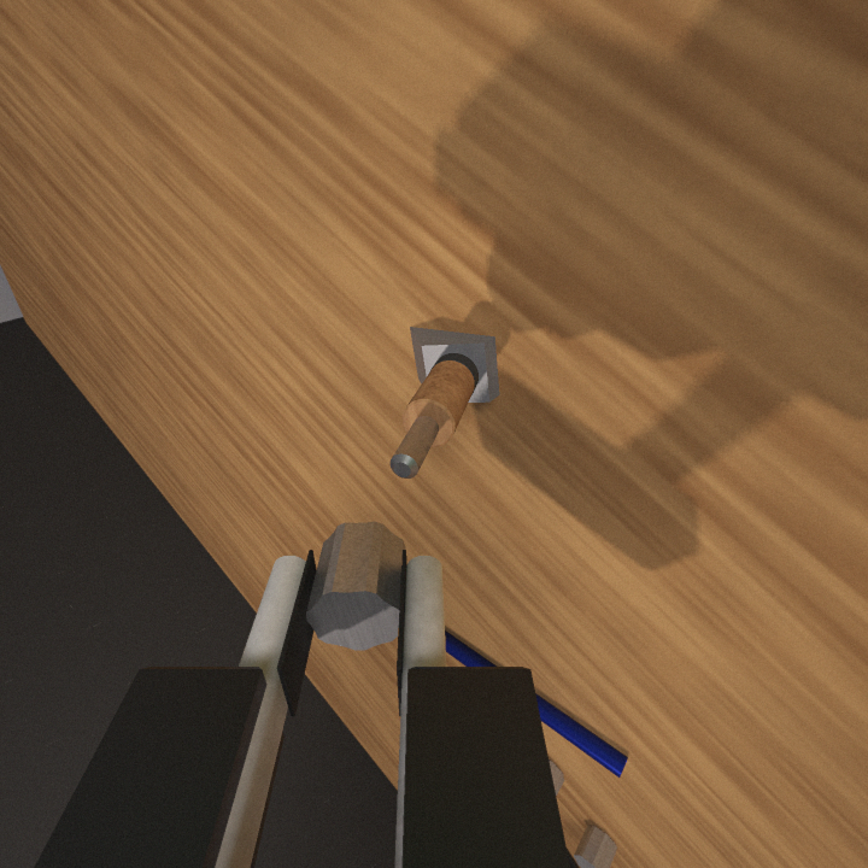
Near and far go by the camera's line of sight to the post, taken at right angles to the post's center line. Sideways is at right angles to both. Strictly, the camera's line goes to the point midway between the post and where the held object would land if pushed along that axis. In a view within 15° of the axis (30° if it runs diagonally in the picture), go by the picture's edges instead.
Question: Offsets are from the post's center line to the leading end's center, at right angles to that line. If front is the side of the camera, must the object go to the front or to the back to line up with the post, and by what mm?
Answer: To the front, 7 mm.
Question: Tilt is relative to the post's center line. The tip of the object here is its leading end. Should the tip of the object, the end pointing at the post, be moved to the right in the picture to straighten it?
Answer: Yes
